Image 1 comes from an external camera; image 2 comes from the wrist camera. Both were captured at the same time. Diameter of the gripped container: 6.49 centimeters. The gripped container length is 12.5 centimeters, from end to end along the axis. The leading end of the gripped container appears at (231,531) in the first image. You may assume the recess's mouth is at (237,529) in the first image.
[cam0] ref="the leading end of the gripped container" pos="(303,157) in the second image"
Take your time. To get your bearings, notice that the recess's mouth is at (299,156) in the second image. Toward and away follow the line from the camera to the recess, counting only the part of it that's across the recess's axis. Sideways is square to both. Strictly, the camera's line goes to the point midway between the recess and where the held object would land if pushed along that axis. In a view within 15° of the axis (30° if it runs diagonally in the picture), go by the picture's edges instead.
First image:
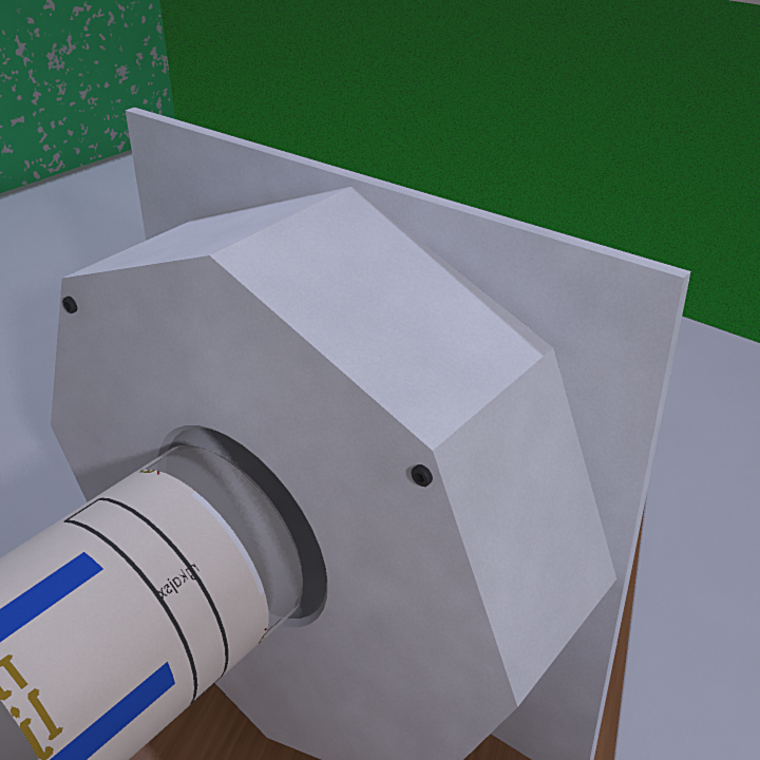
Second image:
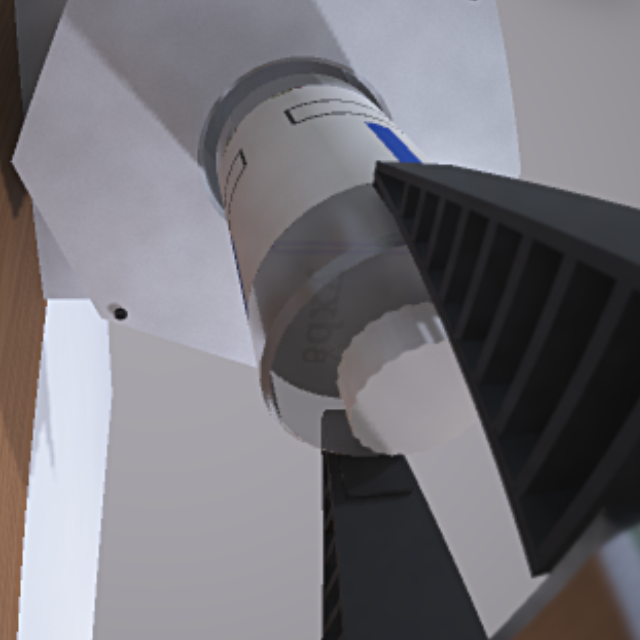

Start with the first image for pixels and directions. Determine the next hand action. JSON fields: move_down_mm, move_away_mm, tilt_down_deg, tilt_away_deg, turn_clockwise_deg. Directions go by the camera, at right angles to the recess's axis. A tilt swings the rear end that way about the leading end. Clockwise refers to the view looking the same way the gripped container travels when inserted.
{"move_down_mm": 0.8, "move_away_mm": 0.2, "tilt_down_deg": 0, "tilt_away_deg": 0, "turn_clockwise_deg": 0}
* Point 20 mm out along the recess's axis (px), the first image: (191,565)
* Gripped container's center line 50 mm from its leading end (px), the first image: (104,627)
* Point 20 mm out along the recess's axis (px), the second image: (311,178)
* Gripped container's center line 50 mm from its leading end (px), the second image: (338,222)
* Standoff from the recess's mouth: 2.3 mm
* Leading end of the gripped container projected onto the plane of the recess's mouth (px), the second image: (301,155)
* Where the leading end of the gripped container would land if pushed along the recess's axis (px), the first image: (236,527)
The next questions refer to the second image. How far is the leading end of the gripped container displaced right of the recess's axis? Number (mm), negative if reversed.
+0.9
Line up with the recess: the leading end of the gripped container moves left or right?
Left
